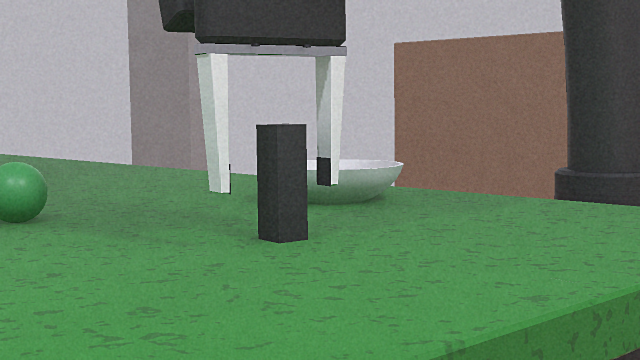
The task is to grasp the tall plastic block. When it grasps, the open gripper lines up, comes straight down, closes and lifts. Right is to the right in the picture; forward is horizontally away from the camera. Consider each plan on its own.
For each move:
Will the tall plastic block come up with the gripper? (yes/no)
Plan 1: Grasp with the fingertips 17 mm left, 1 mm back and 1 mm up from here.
no
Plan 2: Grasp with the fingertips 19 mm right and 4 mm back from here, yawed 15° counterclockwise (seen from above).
no
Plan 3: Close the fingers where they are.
yes
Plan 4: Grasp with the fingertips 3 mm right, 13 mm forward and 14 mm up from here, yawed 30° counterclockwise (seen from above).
yes
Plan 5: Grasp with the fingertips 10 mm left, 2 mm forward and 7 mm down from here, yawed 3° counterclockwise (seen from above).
yes
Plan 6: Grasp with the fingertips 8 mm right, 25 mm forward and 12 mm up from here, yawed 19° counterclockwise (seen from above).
yes
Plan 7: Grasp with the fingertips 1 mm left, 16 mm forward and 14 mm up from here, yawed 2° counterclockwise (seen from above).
yes
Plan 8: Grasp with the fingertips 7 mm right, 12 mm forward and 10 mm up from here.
yes
